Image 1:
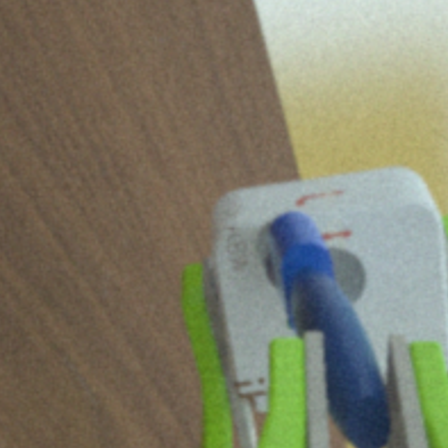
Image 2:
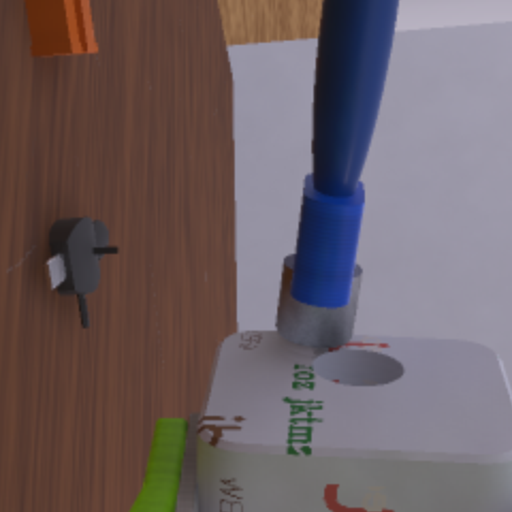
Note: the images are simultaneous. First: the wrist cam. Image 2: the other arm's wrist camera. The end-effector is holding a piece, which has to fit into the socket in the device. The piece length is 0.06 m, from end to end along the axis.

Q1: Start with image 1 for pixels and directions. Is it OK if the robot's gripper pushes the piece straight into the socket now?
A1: No. Tilt the piece's rear end 5° left, pivoting on its tip. Move the piece 5.4 mm right and 8.7 mm to the far side. Then slide it straight in.
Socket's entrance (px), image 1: (330, 280)
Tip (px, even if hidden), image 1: (288, 242)
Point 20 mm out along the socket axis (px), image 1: (343, 335)
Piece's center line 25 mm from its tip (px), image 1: (316, 306)
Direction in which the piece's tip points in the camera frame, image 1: [-0.19, -0.49, 0.85]
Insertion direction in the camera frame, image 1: [-0.10, -0.51, 0.85]
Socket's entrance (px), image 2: (358, 367)
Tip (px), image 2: (313, 333)
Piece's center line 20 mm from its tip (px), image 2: (334, 186)
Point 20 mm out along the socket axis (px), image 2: (368, 213)
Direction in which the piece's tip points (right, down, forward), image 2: [-0.14, 0.87, 0.48]
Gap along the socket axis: 1.1 mm
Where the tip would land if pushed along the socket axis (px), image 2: (313, 340)
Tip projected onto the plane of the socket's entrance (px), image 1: (288, 239)

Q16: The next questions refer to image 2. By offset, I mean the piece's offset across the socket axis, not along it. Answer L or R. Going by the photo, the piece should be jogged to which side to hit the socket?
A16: R

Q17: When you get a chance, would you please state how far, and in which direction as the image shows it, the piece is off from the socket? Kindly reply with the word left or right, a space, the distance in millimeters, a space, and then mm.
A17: left 6.1 mm
